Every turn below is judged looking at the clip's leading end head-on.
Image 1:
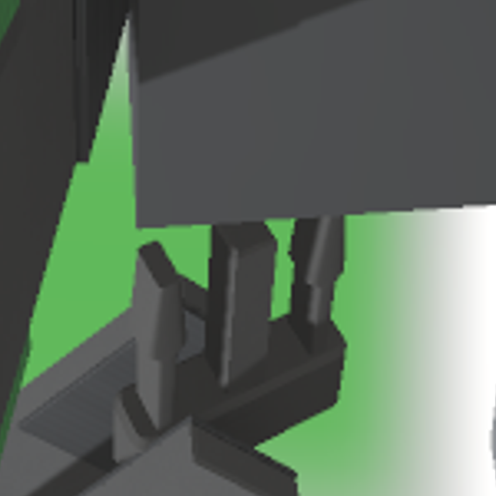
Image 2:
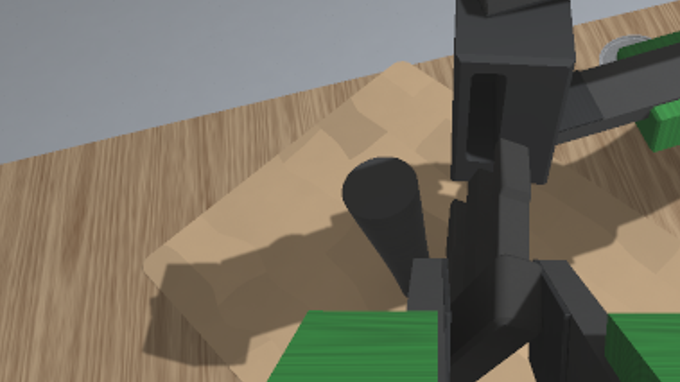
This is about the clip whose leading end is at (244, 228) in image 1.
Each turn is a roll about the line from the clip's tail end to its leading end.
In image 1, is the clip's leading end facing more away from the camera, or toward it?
Toward
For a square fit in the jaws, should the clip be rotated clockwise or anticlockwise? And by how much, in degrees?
22° clockwise
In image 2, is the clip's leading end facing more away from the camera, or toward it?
Away
